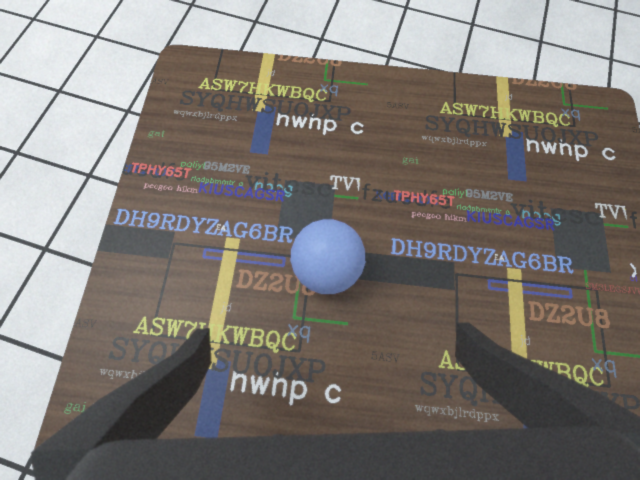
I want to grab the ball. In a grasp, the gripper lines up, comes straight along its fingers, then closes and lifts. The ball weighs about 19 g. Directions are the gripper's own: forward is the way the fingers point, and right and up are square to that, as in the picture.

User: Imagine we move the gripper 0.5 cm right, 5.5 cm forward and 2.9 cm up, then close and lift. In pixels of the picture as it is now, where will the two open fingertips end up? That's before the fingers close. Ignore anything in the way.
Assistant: (241, 251) and (430, 248)

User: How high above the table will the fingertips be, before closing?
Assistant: 2.0 cm

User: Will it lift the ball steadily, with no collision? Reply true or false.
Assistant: true

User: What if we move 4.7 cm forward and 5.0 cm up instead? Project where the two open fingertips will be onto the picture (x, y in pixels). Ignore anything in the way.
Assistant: (226, 213) and (426, 210)

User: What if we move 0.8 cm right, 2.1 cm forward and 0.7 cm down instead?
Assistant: (240, 339) and (456, 334)

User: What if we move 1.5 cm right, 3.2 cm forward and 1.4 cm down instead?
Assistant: (258, 344) and (461, 339)

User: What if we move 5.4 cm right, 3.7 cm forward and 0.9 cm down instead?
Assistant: (334, 330) and (532, 325)

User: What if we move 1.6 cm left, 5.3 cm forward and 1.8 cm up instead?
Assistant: (201, 271) and (391, 268)

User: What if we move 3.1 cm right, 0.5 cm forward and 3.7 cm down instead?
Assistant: (289, 417) and (517, 410)

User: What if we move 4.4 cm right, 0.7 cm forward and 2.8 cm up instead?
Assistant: (315, 274) and (554, 269)
